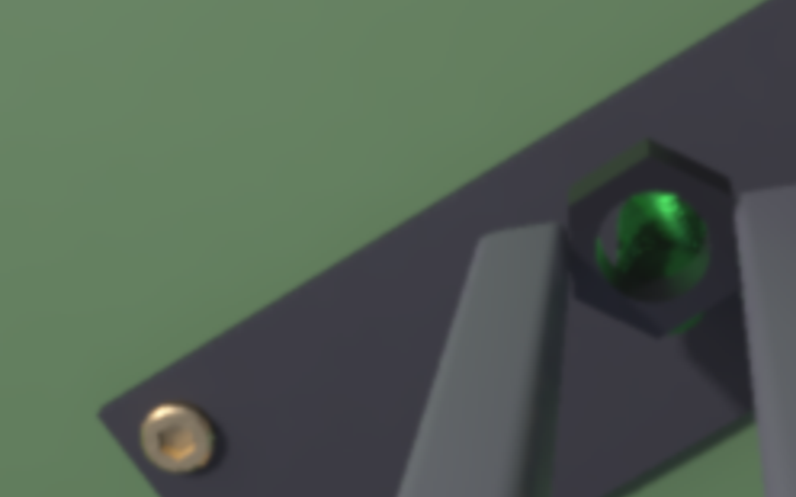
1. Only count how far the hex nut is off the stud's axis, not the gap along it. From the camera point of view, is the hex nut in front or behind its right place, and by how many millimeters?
In front, 6 mm
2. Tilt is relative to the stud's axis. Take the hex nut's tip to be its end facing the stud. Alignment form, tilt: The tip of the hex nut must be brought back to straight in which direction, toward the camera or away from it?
The tip must be brought back 4° toward the camera.
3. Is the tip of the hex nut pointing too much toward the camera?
No
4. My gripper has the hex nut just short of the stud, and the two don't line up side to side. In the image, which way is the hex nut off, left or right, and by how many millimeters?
Left, 1 mm
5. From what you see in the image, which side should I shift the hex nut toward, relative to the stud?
The right
